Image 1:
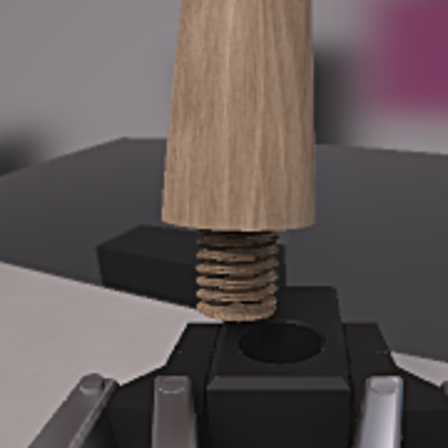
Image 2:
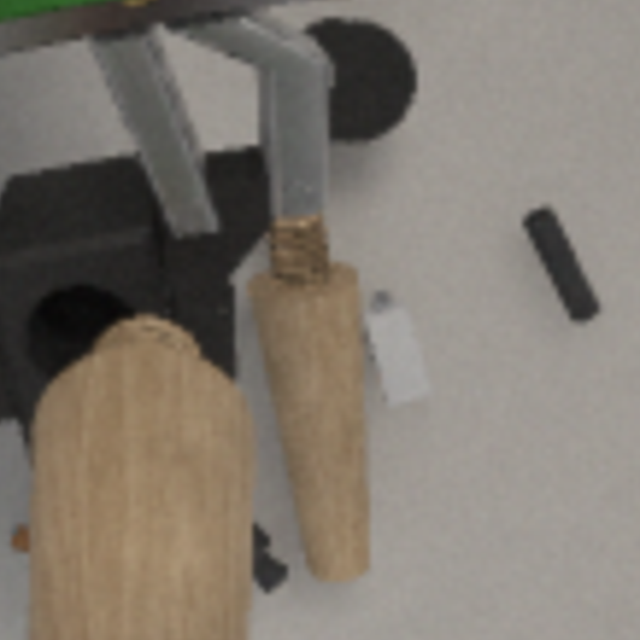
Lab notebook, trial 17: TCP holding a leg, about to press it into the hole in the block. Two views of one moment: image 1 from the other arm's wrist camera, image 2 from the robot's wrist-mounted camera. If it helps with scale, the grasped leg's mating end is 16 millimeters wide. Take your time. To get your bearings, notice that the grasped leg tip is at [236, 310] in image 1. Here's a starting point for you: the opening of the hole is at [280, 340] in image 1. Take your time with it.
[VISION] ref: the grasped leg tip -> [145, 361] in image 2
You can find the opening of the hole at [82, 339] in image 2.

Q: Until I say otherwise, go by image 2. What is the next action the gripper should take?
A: Swing the leg's tail end 10° toward the camera, pivoting on its tip. Shift the leg 9 mm left and 1 mm toward the camera. Then push it straight in.
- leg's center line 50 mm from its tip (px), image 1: [244, 49]
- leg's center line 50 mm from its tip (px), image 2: [139, 607]
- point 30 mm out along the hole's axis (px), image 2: [71, 431]
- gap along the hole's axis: 5 mm
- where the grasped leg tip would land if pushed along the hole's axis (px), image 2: [146, 348]
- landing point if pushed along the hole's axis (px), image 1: [237, 332]
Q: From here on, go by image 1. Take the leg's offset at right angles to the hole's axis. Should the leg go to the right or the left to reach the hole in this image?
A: The right
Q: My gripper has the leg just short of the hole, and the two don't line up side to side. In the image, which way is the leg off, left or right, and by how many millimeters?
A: Left, 8 mm
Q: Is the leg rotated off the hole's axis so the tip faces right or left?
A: left
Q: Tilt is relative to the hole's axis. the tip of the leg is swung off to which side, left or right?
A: left
